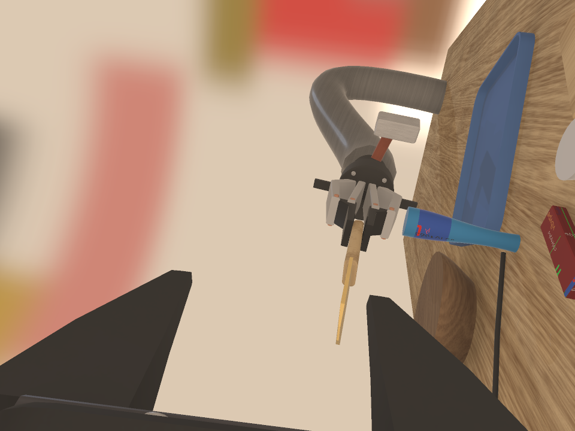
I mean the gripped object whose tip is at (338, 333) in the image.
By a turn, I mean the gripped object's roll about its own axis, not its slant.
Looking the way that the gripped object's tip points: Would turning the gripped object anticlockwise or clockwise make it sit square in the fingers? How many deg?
7 degrees anticlockwise
